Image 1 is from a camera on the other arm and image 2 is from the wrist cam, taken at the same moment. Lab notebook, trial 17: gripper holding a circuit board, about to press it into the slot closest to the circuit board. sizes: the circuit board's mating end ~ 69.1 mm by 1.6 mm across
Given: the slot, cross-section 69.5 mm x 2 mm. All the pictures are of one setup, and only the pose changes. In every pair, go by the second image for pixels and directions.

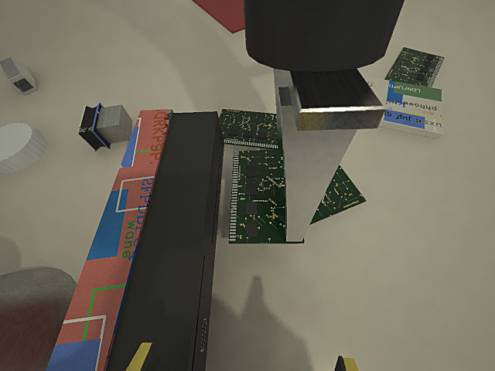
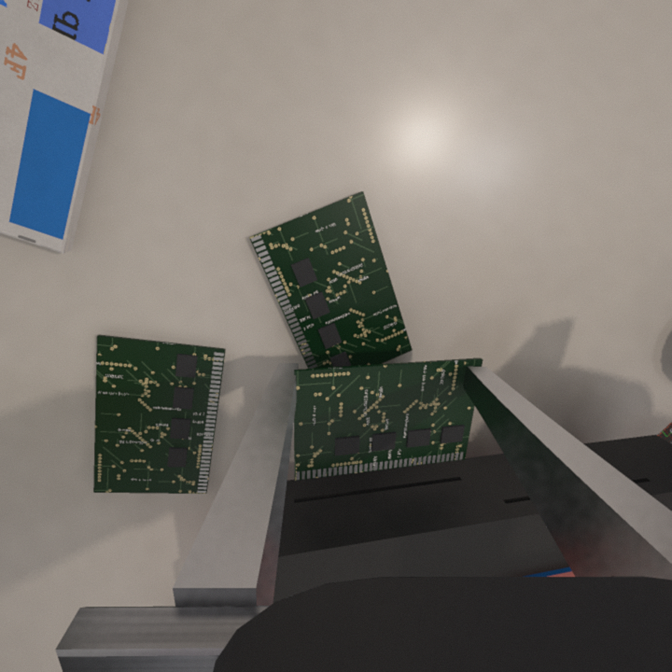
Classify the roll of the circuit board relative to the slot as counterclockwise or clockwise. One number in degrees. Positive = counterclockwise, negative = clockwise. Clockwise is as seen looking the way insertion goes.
0

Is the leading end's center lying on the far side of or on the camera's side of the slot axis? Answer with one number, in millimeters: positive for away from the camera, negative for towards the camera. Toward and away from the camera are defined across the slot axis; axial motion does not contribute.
0.0

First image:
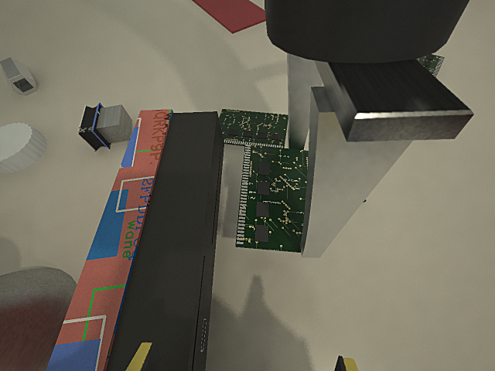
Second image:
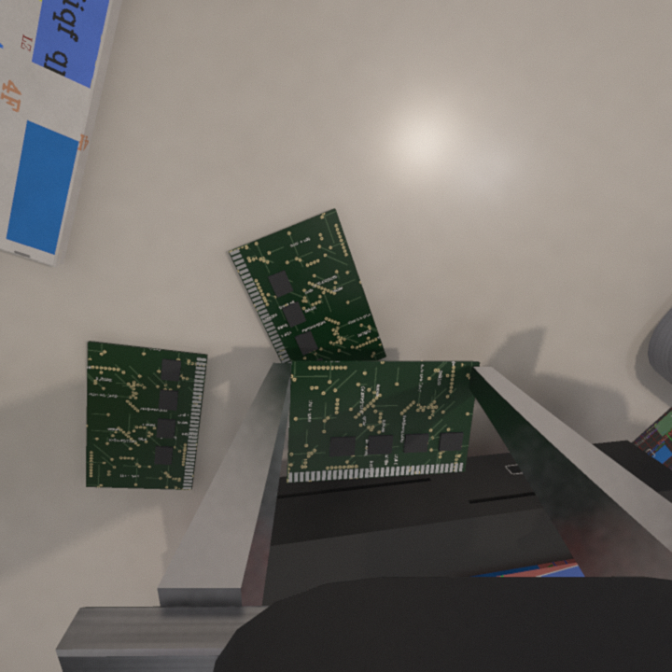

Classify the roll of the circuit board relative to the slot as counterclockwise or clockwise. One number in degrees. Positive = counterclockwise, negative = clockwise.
0

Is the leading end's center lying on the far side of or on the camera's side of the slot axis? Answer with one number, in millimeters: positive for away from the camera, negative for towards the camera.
-12.1

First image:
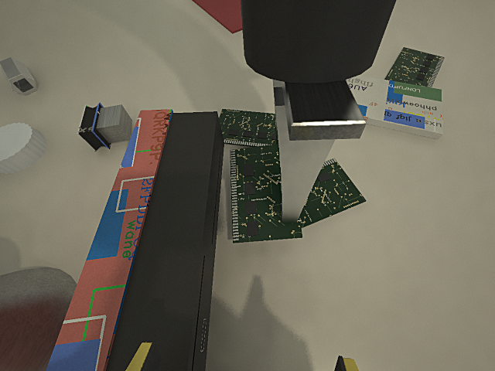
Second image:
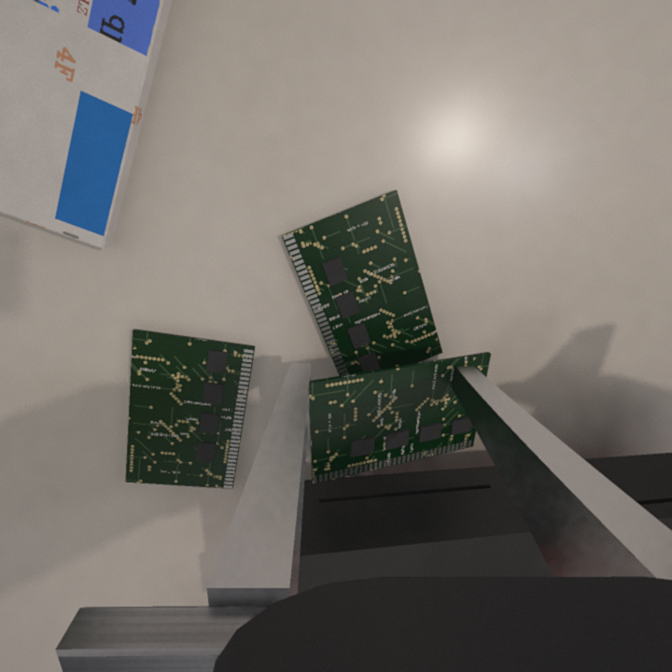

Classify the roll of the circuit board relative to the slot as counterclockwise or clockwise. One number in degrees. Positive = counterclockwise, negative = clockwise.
9

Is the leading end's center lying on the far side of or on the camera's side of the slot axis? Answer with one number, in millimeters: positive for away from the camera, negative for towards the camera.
5.3

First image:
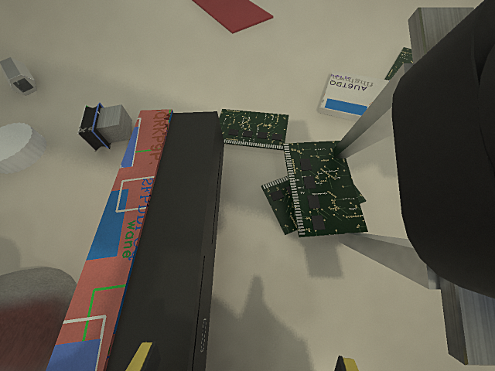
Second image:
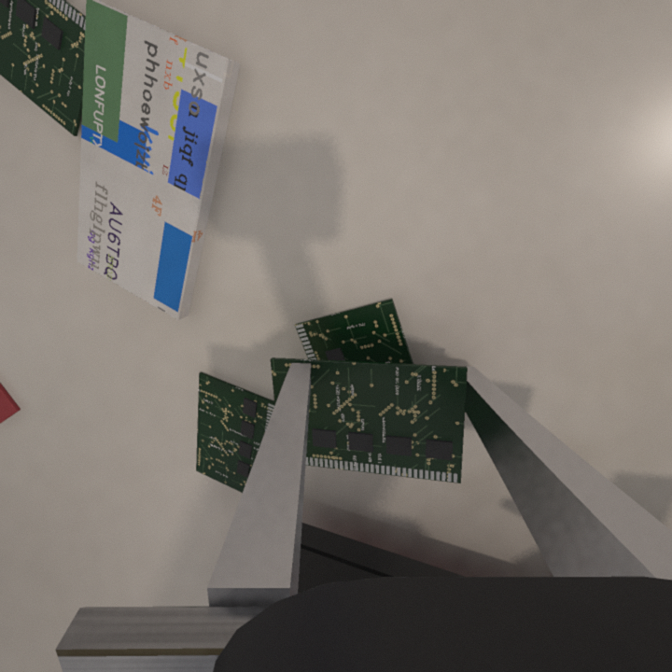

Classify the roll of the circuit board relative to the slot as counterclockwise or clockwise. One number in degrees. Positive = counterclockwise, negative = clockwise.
6

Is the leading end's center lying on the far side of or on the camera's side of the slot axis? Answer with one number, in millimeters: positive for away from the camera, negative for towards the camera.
3.8

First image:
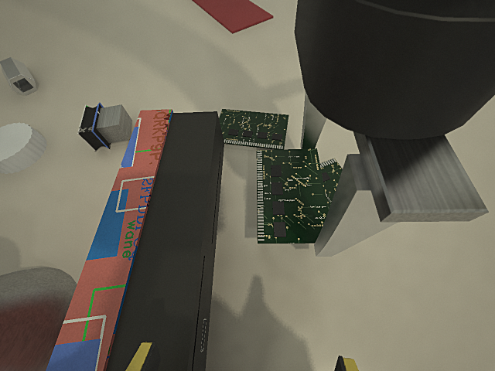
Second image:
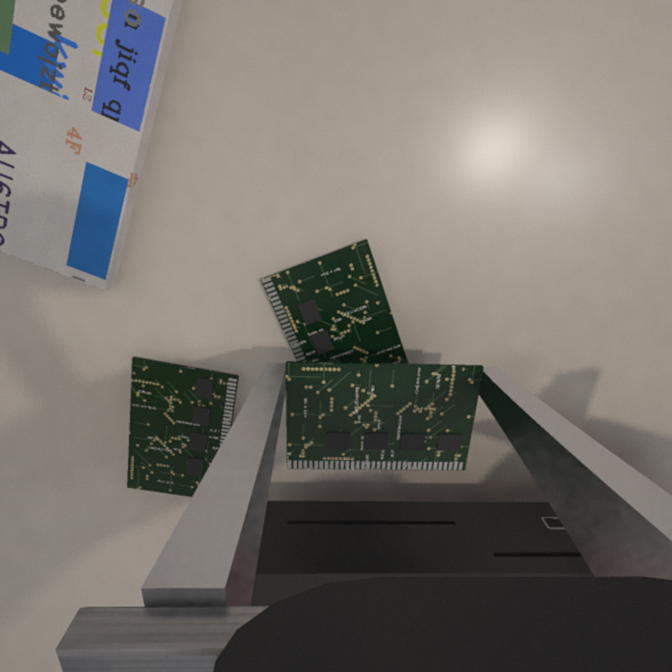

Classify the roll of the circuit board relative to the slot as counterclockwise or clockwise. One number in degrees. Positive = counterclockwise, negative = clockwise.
0

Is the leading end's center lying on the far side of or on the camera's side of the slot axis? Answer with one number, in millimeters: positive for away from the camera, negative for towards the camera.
0.0

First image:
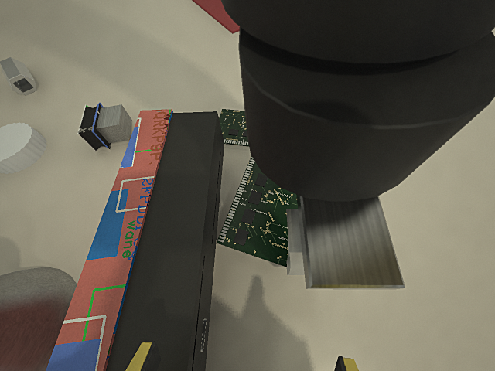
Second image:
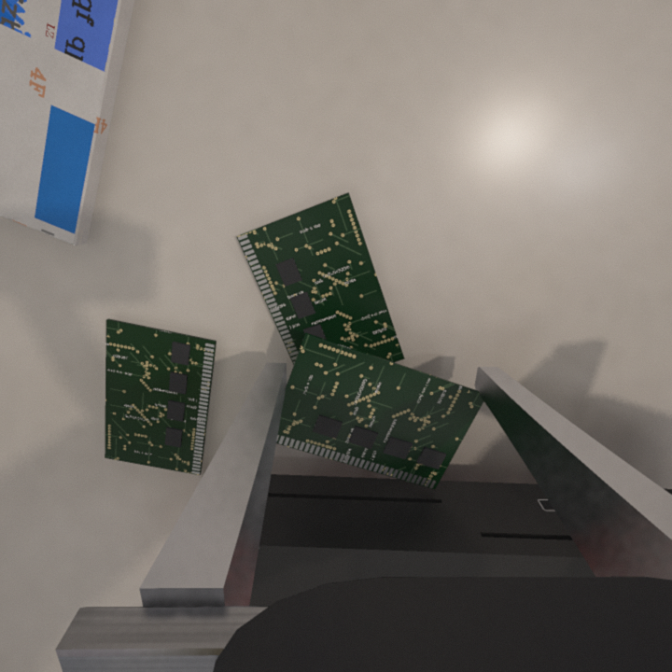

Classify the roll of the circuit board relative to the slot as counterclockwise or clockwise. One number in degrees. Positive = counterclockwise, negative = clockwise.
2

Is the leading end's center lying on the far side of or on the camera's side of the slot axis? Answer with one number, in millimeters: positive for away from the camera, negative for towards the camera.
3.6
